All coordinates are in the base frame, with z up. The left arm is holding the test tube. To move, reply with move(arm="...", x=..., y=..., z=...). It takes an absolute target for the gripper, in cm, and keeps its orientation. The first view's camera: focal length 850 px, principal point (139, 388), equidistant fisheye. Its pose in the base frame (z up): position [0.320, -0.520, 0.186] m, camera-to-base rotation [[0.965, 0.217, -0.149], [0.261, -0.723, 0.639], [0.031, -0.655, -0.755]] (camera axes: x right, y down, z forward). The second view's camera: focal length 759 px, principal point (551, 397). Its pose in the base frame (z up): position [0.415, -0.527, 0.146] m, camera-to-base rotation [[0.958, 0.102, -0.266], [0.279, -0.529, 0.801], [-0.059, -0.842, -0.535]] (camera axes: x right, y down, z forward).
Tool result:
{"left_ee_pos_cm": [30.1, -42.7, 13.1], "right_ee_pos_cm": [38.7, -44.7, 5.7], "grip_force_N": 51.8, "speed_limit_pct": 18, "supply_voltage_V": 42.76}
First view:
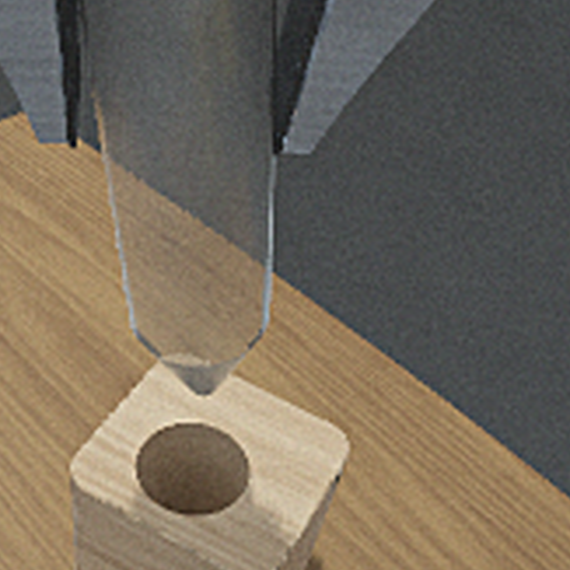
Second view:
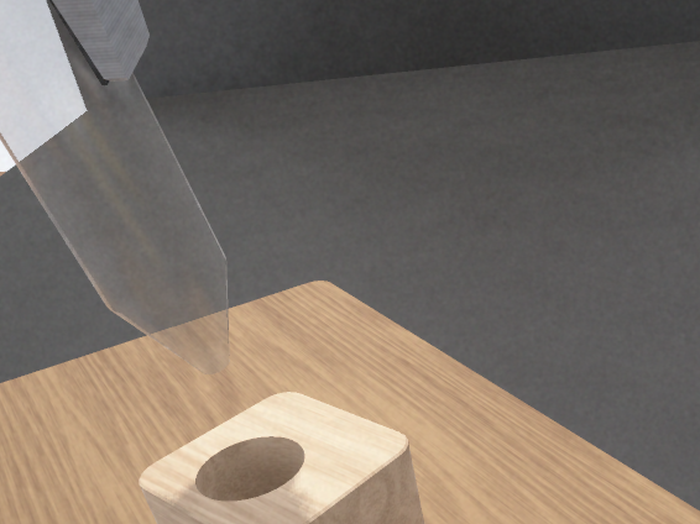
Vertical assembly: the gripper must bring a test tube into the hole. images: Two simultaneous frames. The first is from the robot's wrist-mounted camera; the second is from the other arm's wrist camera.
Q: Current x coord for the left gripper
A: 30.1
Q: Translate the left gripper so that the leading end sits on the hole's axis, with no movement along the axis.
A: move(arm="left", x=30.1, y=-42.7, z=13.1)
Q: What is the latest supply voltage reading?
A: 42.76 V
